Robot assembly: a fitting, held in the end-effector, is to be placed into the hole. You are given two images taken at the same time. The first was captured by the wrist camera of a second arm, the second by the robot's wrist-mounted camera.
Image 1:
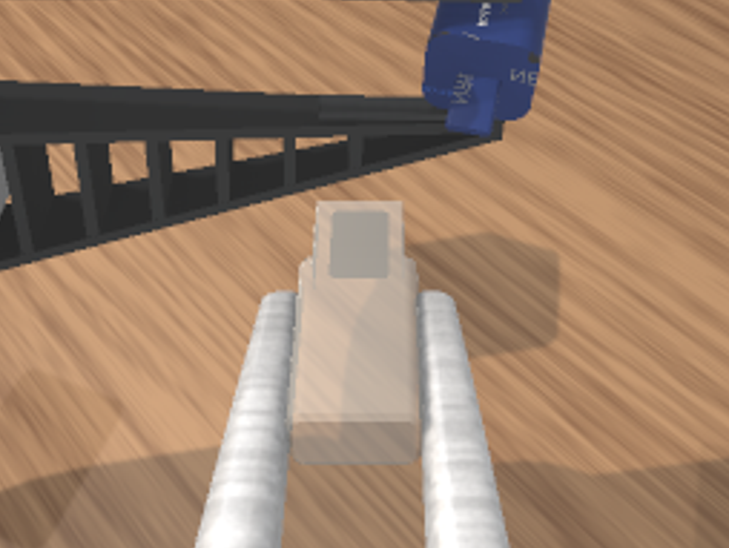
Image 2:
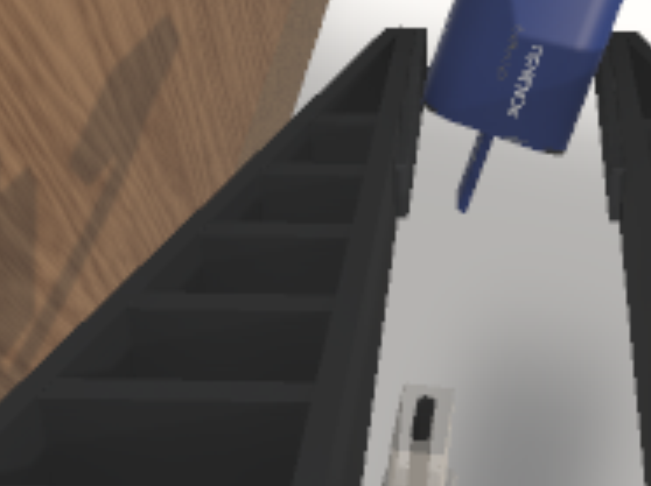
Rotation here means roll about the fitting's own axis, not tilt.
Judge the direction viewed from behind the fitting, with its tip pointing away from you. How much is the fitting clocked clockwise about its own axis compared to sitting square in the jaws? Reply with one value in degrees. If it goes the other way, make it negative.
-3
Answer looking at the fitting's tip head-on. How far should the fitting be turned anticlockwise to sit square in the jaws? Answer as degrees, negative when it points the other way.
+3
